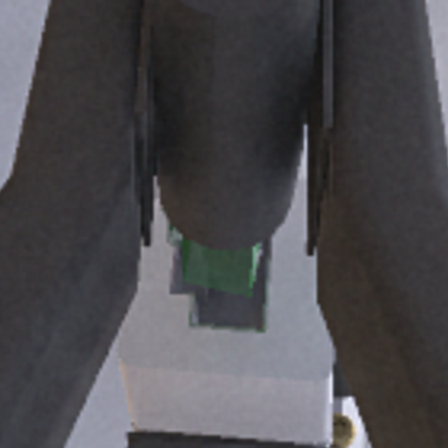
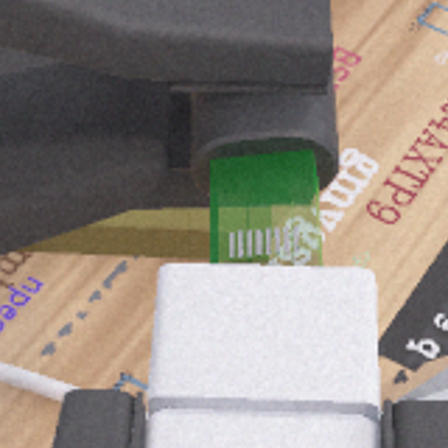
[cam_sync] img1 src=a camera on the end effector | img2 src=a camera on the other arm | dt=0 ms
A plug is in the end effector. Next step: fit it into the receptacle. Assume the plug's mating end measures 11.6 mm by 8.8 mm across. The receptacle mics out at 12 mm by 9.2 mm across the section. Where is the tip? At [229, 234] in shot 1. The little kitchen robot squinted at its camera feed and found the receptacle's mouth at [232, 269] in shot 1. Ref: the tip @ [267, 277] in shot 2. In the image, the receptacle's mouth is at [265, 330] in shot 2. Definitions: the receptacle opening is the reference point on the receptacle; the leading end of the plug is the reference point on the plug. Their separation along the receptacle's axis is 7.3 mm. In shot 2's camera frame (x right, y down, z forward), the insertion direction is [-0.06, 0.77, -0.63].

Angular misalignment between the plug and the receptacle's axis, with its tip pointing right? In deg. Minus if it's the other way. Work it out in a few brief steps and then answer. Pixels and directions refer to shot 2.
Tip at [267, 277]
20 mm back along its center line: [264, 139]
If it were straight, that would be at [271, 145]
The difference has a component of 7.3 px left
At about 8.62 px/mm, that's 7.3 / 8.62 = 0.8 mm
Its back end leans asin(0.8 / 20) = 2° that way, so its tip points right
Answer: 2
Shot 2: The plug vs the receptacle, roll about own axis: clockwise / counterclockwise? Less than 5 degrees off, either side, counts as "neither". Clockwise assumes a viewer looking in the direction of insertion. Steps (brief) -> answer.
Across its tip, its midline runs from [214, 282] to [321, 272]
Matched to the receptacle, that would run from [213, 277] to [321, 277]
So it's rolled about 8° clockwise
Answer: Clockwise
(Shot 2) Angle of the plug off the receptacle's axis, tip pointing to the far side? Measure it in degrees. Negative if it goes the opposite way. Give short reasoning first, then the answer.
Tip at [267, 277]
20 mm back along its center line: [264, 139]
If it were straight, that would be at [271, 145]
The difference has a component of 6.2 px to the near side
At about 6.13 px/mm, that's 6.2 / 6.13 = 1.0 mm
Its back end leans asin(1.0 / 20) = 3° that way, so its tip points to the far side
Answer: 3
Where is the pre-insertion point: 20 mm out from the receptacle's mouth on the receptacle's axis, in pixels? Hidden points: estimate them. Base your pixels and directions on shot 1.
[225, 171]
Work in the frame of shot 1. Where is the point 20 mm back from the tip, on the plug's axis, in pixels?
[232, 138]
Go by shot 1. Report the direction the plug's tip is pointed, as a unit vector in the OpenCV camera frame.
[0.02, 0.63, 0.78]
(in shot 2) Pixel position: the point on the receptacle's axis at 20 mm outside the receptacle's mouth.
[269, 190]
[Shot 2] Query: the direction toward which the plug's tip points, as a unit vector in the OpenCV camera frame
[-0.01, 0.80, -0.59]
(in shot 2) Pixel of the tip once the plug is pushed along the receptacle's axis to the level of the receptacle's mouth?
[266, 331]
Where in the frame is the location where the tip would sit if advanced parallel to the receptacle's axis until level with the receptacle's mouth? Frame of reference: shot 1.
[231, 268]
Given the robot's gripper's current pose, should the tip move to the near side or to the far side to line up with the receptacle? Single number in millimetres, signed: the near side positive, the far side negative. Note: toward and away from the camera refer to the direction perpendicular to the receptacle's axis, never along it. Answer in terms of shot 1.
0.1
